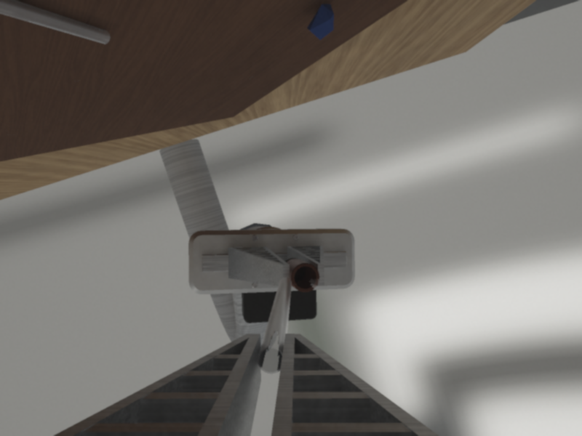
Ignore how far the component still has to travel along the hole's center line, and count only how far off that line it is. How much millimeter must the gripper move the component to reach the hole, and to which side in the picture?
13.6 mm to the right
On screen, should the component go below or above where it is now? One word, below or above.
above
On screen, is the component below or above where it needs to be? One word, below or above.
below
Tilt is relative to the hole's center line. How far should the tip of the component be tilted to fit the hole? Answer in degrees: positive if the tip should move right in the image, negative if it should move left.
-11.0°
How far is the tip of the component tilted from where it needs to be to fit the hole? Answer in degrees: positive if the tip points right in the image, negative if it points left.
+11.0°
